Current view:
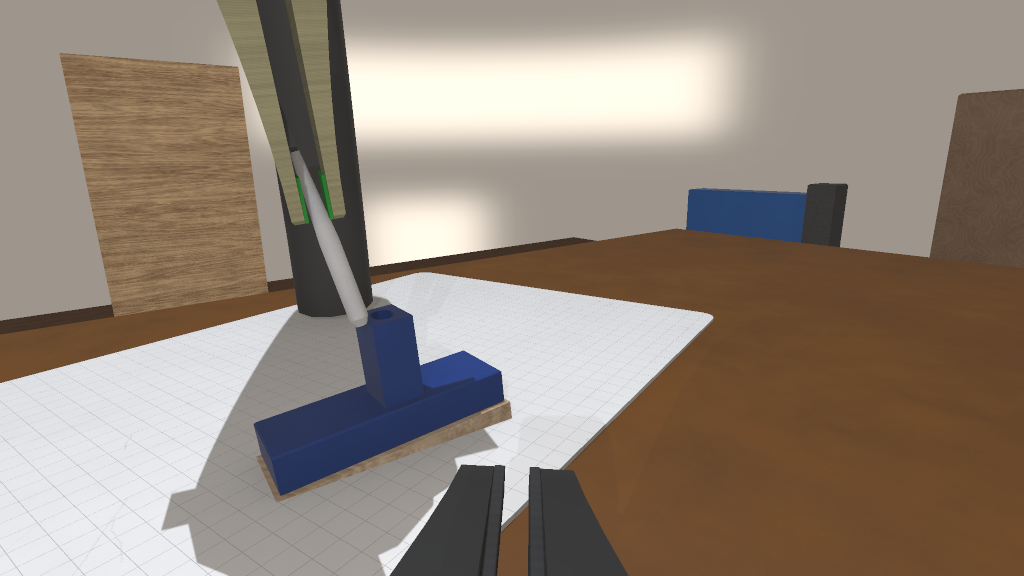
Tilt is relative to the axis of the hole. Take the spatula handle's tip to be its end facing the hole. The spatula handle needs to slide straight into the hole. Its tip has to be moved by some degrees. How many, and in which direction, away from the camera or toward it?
5 degrees, away from the camera.
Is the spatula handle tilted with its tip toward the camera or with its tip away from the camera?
It's tilted 5° with its tip toward the camera.
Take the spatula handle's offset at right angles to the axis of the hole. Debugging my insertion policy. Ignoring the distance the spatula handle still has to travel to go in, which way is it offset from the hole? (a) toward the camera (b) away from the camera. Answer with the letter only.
a
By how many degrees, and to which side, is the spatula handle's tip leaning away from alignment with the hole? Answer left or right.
10 degrees, right
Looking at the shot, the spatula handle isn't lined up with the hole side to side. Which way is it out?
Left
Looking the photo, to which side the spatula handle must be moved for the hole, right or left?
Right
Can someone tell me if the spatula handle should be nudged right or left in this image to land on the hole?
It should be nudged right.
